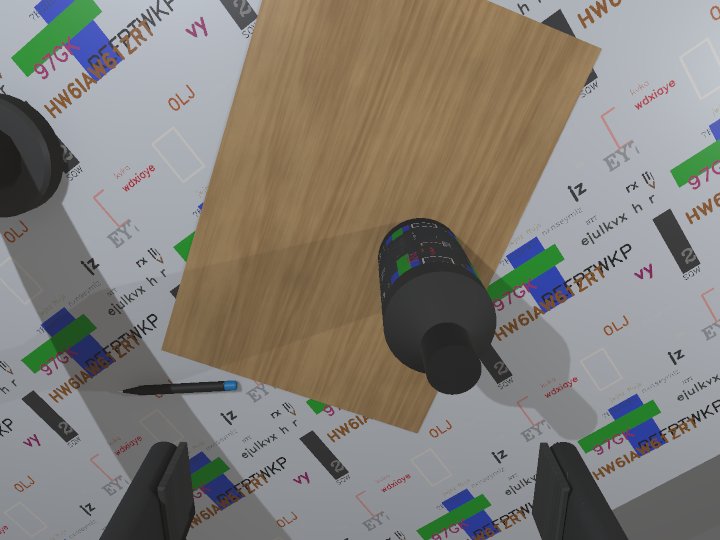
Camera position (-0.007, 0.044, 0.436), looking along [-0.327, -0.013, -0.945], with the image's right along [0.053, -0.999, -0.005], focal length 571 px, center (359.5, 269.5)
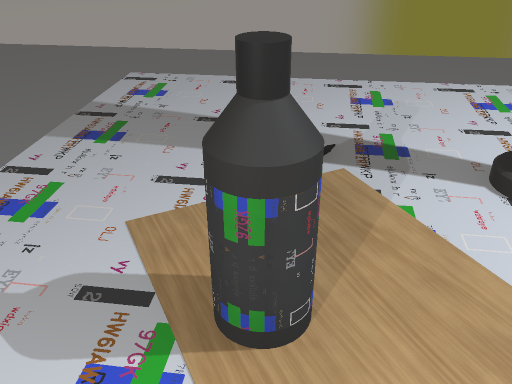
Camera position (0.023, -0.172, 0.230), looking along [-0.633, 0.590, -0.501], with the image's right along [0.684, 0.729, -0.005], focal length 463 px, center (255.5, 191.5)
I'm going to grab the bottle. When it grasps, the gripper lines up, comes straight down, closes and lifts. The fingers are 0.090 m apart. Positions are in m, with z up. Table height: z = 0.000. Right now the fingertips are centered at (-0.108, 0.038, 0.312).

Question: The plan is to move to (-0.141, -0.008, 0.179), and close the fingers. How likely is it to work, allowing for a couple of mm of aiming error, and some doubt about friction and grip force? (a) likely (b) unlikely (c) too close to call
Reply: a
